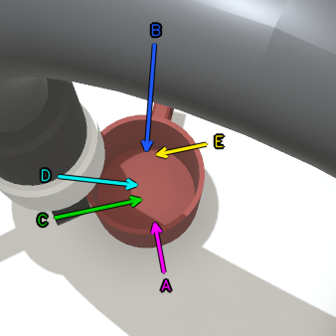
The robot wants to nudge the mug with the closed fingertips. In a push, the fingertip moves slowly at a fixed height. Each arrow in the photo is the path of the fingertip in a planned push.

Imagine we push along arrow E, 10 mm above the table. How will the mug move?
It slides, and turns counterclockwise by about 10° (seen from above).
